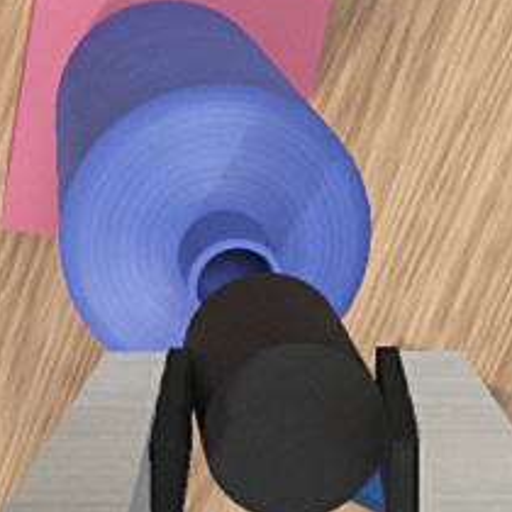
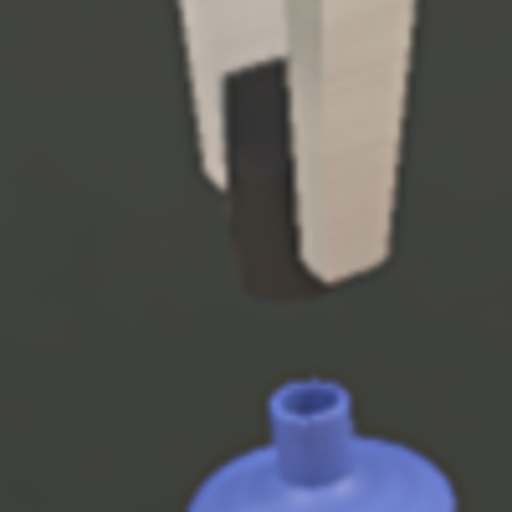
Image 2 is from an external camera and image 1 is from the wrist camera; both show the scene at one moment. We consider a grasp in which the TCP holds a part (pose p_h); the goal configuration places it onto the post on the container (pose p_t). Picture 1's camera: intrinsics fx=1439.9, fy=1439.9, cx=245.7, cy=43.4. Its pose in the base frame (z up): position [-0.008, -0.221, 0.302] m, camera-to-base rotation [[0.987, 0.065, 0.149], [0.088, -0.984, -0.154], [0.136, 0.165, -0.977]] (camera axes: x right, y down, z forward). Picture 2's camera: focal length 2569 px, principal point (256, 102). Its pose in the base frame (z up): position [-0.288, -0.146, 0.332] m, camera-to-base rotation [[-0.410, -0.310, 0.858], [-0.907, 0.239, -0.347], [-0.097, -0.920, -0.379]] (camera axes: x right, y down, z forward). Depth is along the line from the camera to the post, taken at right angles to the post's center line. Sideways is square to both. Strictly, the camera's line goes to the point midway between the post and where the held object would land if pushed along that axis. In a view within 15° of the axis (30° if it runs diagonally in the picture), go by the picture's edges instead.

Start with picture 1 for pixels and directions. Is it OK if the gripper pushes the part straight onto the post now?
Yes. It's lined up and straight, so push it straight on.
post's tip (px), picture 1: (236, 287)
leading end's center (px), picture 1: (263, 350)
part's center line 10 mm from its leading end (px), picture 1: (279, 390)
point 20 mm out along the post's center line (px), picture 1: (263, 353)
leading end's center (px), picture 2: (293, 277)
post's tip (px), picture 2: (309, 400)
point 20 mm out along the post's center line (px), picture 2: (296, 278)
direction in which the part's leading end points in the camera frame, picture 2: [0.10, 0.92, 0.38]
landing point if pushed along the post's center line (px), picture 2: (306, 401)
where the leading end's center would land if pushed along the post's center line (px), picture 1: (236, 282)
